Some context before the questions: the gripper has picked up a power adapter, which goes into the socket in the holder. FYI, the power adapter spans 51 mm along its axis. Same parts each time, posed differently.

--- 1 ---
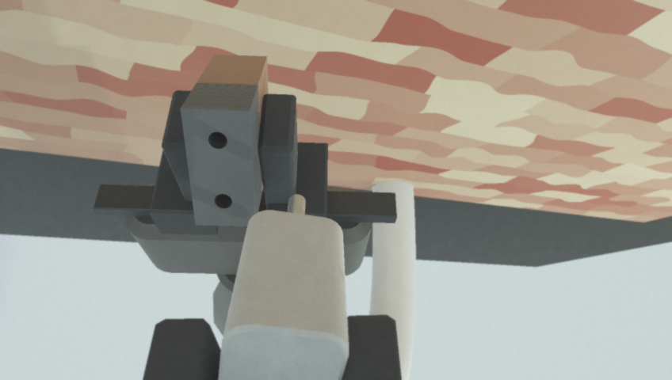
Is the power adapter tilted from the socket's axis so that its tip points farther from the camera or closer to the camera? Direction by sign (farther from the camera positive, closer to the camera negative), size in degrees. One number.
0
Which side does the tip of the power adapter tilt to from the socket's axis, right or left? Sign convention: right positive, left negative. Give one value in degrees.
0
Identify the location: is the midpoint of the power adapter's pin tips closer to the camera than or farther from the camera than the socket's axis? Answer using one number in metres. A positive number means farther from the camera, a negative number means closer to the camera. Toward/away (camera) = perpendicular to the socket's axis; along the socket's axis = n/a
0.0066
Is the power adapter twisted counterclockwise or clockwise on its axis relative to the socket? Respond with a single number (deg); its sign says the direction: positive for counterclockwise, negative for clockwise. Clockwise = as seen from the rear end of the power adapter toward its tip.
-8
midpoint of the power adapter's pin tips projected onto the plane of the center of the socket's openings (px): [294, 207]

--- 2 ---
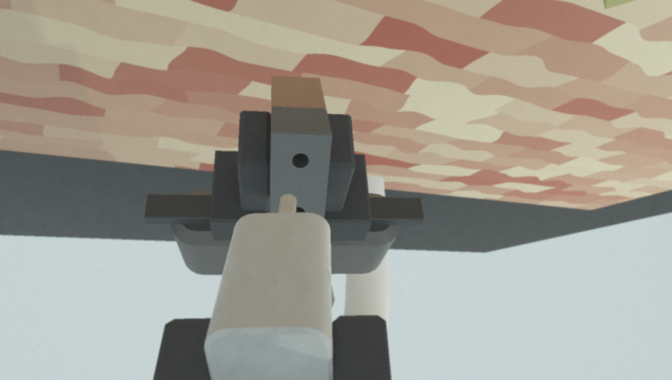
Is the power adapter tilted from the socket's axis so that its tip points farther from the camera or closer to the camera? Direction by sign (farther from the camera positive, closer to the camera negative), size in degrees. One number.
1
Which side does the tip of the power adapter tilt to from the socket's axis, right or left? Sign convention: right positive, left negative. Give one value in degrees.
5
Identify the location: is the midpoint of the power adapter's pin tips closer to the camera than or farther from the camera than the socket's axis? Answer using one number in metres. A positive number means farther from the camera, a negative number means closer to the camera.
-0.0005
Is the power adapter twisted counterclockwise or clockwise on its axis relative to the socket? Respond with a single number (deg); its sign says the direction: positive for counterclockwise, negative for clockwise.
5
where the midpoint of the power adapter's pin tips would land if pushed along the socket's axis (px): [288, 187]

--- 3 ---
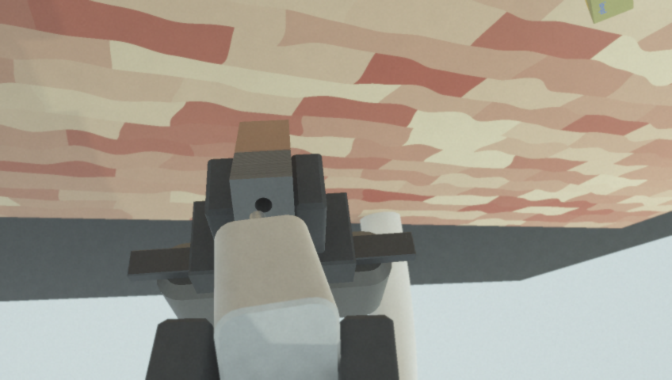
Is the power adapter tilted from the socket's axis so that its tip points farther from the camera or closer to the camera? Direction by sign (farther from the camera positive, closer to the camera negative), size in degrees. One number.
6
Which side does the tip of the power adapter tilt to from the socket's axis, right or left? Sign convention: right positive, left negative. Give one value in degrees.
-6
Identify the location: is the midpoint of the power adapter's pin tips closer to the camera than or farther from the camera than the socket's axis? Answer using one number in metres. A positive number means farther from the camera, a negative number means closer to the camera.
-0.0020
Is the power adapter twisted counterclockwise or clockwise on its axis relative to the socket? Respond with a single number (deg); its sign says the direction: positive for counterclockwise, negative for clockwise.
0
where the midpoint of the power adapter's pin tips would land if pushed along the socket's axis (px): [261, 227]

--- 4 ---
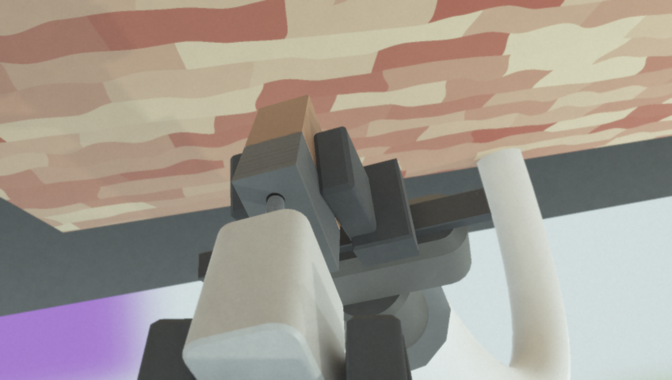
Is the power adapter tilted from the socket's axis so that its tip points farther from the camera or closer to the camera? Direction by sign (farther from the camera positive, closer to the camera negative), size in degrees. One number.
1
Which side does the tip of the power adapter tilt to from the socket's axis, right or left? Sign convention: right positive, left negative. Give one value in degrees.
-2
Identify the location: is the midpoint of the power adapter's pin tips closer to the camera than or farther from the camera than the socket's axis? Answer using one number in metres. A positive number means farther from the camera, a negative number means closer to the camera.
-0.0001
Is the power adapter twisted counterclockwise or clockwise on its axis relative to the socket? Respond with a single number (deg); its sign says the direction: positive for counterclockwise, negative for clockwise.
-1
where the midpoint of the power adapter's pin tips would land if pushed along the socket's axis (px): [288, 228]

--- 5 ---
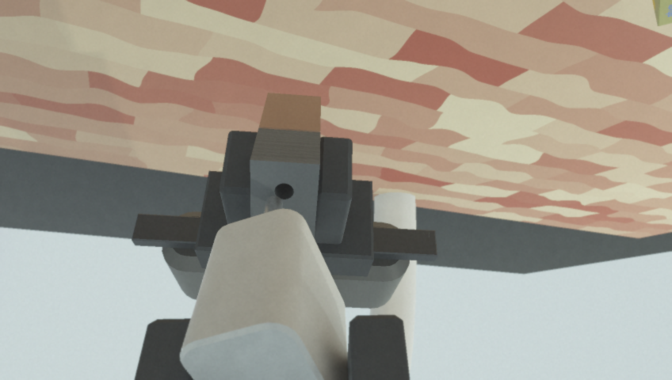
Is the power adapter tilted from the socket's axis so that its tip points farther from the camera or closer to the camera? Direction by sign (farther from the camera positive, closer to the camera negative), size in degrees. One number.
0
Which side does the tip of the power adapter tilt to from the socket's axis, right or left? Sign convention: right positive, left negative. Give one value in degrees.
0
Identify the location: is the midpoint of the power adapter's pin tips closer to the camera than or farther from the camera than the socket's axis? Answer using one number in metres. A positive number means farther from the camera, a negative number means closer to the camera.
0.0015
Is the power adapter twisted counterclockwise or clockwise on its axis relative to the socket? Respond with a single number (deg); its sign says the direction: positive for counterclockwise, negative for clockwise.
24
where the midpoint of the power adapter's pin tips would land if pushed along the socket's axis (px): [288, 226]

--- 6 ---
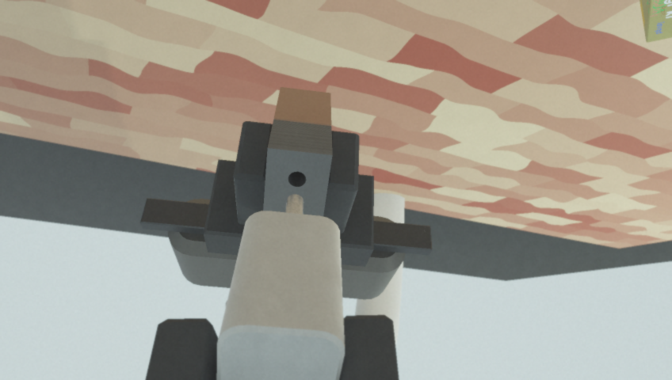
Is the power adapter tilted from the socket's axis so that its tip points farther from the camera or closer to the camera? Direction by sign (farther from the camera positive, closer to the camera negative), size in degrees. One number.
0
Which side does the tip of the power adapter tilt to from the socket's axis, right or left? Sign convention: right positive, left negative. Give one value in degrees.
0
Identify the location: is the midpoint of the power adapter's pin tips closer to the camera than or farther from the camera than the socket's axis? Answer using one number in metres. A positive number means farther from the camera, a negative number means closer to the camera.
0.0001
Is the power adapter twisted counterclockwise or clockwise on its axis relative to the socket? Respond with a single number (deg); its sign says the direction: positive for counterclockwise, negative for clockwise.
0
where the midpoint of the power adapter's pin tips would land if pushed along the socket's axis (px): [294, 207]

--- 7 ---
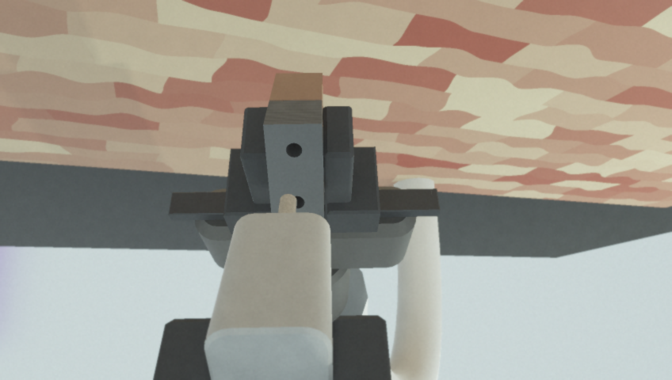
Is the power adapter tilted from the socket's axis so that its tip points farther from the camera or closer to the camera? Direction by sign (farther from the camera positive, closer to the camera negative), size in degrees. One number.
0
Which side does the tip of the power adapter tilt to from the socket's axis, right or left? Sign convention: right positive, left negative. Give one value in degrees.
0
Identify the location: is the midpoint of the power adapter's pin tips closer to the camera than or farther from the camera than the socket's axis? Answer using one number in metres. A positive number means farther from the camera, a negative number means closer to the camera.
0.0000
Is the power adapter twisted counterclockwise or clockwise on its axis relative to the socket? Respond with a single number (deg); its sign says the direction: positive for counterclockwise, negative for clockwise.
0
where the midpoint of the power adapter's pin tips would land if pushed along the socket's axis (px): [295, 177]
